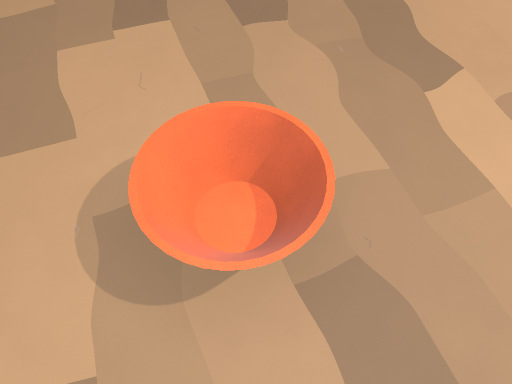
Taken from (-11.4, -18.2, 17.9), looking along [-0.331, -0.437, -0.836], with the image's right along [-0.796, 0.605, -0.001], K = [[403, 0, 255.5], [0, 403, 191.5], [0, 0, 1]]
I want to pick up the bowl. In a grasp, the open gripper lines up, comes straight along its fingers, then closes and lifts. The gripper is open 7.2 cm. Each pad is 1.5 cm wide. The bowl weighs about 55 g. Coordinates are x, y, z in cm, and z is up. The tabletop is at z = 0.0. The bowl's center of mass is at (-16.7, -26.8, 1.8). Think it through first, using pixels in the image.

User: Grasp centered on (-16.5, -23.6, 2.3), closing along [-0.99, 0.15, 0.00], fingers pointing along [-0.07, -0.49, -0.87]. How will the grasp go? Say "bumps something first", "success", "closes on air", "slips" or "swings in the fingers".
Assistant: Open fingertips: (195, 287) and (342, 213)
Their height above the table: 2.3 cm
Way in: clear.
The fingers overlap it by 2.0 cm from their tips.
They meet a corner or a slope.
That's too steep for friction to hold.
Answer: slips
